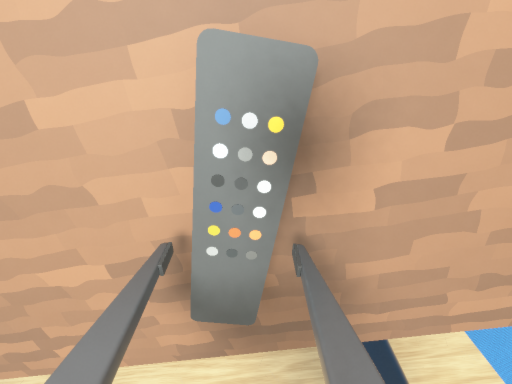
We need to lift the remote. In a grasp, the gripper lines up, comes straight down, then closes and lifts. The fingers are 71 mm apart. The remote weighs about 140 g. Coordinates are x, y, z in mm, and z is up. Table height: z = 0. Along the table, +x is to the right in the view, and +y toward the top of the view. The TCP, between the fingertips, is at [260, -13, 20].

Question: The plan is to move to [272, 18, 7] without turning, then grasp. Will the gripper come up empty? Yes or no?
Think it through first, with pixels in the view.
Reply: Open fingertips: [191, 191] and [313, 193]
Their height above the table: 7 mm
Way in: clear.
The fingers overlap it by 12 mm from their tips.
Width at the pads: 49 mm
Once gripped, the pads press on it about 10° from head-on.
Weight: about 140 g
Center of mass: [236, 217], 16 mm horizontally from the middle of where it's gripped
The pads can hold that.
Answer: No

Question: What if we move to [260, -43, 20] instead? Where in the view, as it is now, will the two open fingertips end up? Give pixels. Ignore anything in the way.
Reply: [181, 282] and [288, 282]

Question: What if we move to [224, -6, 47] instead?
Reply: [80, 274] and [228, 275]

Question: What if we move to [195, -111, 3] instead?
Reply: [122, 321] and [205, 321]
